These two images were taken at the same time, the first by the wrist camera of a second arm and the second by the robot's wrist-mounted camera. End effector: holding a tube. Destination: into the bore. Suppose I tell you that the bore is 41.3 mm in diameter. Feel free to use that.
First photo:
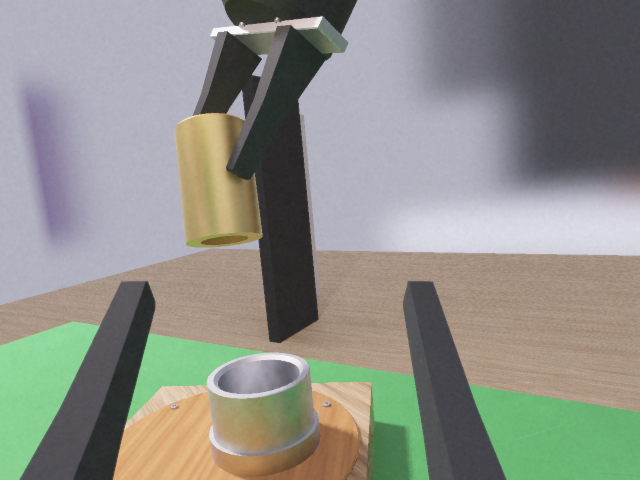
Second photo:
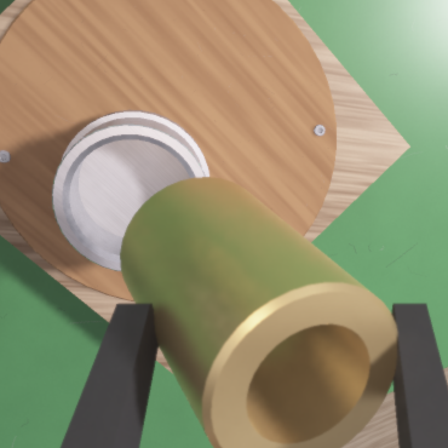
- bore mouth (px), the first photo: x=258, y=372
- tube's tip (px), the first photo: x=224, y=240
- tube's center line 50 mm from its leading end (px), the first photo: x=214, y=148
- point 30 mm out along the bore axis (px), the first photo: x=252, y=315
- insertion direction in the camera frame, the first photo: [0.09, 0.98, 0.15]
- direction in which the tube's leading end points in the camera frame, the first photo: [0.14, 0.98, -0.15]
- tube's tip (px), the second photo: x=199, y=251
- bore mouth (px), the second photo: x=133, y=200
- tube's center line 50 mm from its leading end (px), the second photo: x=283, y=352
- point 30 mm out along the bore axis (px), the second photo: x=128, y=221
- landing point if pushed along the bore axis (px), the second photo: x=189, y=198
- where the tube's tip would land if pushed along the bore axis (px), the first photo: x=239, y=362
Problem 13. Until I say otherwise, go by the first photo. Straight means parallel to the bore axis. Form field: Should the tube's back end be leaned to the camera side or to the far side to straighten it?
The back end should be leaned 17° to the camera side.
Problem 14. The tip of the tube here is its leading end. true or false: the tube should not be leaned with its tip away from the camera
false
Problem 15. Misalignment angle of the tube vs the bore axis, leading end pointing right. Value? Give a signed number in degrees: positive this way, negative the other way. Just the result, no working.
0
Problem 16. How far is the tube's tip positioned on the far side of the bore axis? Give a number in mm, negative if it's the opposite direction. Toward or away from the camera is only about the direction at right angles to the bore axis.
16
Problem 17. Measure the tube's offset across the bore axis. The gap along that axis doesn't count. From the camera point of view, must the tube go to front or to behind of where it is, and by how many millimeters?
To front, 16 mm
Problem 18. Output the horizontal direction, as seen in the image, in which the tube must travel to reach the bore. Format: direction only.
right
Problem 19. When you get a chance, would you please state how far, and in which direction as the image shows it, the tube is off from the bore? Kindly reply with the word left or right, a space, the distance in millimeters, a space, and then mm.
left 9 mm
